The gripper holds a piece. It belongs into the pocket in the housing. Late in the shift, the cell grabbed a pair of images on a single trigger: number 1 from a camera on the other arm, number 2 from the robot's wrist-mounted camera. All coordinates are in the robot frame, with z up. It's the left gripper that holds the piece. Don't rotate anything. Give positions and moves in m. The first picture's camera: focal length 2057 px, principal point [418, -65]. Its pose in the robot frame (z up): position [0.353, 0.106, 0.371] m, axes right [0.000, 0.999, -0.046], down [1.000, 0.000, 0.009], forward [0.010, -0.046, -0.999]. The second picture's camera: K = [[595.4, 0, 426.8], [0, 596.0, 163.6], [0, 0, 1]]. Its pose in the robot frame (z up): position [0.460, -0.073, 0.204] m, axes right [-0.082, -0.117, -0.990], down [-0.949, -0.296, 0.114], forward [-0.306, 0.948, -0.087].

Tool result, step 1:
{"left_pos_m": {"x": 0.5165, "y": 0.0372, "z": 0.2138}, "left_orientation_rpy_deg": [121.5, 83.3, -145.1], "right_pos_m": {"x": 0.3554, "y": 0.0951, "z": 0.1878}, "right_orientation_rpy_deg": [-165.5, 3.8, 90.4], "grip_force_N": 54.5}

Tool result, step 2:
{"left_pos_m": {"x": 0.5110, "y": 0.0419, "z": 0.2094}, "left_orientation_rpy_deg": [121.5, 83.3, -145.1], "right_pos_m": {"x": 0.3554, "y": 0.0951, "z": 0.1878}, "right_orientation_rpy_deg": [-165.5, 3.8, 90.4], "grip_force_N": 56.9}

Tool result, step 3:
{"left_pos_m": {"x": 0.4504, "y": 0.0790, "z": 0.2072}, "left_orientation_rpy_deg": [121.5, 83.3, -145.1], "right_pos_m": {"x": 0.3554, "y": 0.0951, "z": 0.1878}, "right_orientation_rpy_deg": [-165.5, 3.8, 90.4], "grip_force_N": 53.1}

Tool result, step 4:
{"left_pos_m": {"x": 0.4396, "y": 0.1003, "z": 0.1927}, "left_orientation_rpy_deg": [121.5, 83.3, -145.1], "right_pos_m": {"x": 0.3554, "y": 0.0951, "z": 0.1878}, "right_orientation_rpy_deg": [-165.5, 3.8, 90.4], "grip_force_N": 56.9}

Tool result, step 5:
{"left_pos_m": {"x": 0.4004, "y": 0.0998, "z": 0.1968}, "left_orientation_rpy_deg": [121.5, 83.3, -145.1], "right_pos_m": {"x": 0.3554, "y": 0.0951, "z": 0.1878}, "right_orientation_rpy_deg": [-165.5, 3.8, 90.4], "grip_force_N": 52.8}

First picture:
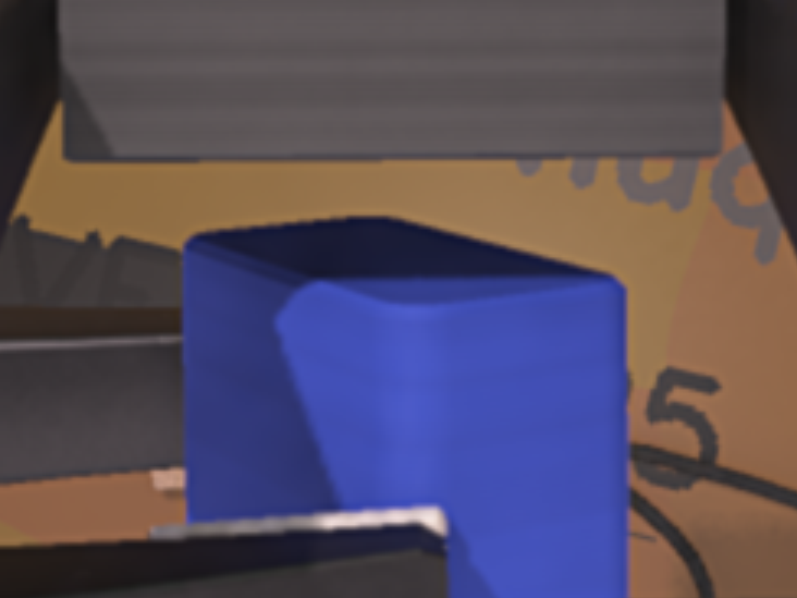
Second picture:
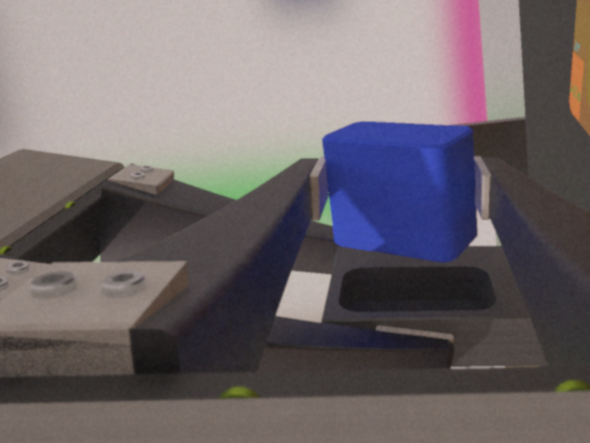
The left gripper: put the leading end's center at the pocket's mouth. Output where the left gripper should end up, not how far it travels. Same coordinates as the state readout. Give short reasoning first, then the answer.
Now at {"x": 0.4004, "y": 0.0998, "z": 0.1968}
Move by {"x": -0.0134, "y": -0.0064, "z": -0.0017}
x: 0.4004 - 0.0134 = 0.3870
y: 0.0998 - 0.0064 = 0.0934
z: 0.1968 - 0.0017 = 0.1951
Final answer: {"x": 0.3870, "y": 0.0934, "z": 0.1951}
